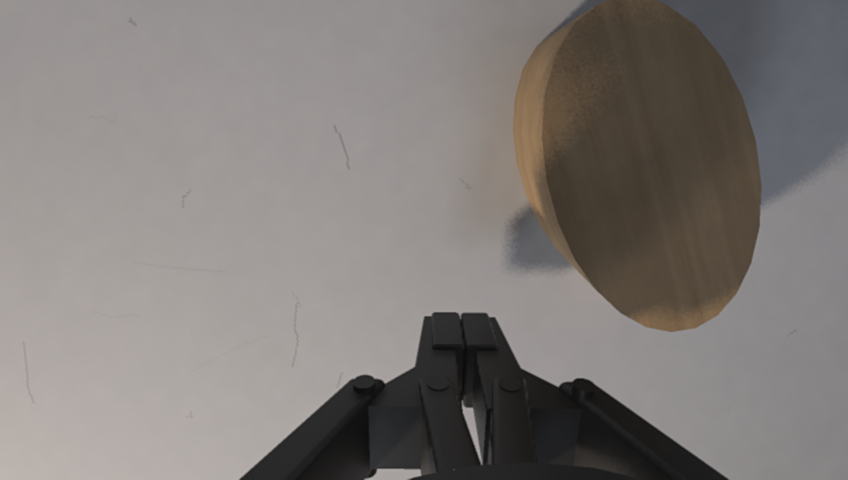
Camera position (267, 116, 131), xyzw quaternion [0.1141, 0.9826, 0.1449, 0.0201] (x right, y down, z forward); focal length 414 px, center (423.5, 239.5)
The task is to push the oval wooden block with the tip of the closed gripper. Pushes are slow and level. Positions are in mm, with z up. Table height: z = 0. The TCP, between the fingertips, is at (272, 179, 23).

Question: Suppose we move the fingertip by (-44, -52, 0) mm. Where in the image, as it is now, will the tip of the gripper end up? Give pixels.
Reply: (587, 127)

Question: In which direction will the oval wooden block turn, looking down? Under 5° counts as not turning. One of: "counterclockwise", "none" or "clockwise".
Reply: clockwise

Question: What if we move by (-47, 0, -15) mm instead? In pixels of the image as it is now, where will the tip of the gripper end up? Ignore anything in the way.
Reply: (598, 286)

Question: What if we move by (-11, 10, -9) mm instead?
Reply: (498, 346)
